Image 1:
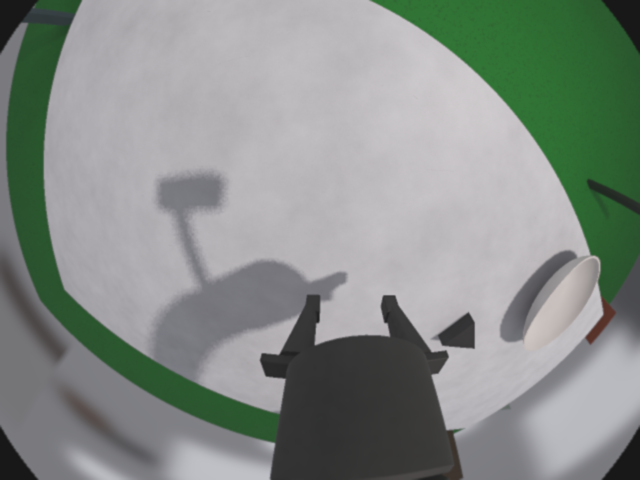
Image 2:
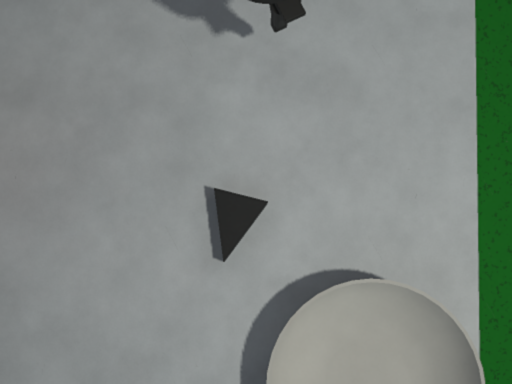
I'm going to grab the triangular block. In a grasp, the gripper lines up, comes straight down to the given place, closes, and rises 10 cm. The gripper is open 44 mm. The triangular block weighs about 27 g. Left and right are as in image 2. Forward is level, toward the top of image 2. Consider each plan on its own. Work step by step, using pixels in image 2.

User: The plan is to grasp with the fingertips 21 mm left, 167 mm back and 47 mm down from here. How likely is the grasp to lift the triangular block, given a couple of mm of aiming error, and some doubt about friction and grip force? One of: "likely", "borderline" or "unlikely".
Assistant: Open fingertips: (232, 172) and (253, 214)
Their height above the table: 6 mm
Way in: a finger hits the triangular block at (259, 212).
Answer: unlikely

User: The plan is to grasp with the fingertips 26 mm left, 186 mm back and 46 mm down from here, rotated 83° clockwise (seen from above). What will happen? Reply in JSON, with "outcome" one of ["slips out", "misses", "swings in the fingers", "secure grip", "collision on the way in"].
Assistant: Open fingertips: (216, 227) and (256, 201)
Their height above the table: 7 mm
Way in: a finger hits the triangular block at (260, 204).
Answer: {"outcome": "collision on the way in"}
